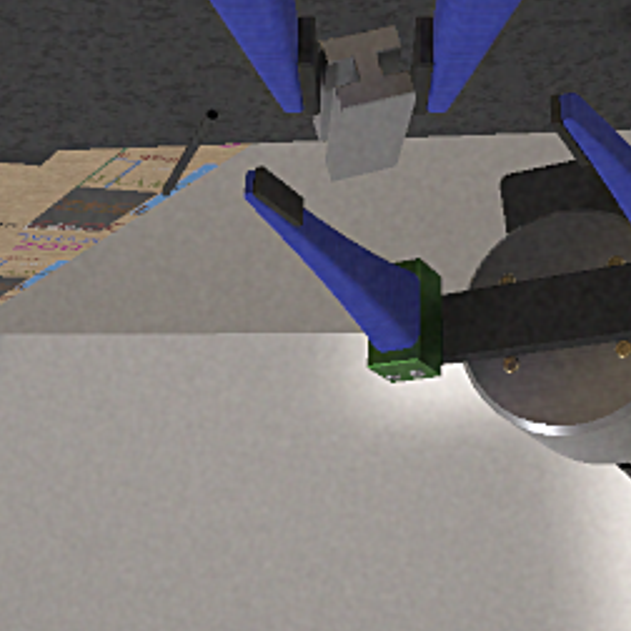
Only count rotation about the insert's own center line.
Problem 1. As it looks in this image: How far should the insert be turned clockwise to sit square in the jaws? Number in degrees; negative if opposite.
16.3

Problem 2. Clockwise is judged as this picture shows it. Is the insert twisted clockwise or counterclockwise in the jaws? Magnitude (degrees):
16.3 deg counterclockwise
